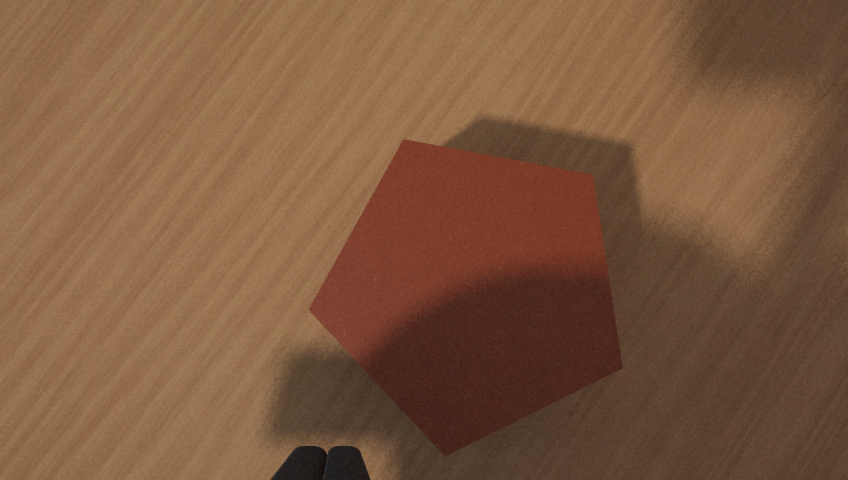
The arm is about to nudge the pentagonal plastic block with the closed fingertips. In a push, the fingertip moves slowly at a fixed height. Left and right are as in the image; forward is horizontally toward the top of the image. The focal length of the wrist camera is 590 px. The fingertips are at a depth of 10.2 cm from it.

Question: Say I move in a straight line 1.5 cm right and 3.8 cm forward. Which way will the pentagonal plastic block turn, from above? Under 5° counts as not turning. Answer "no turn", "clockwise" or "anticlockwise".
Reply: clockwise
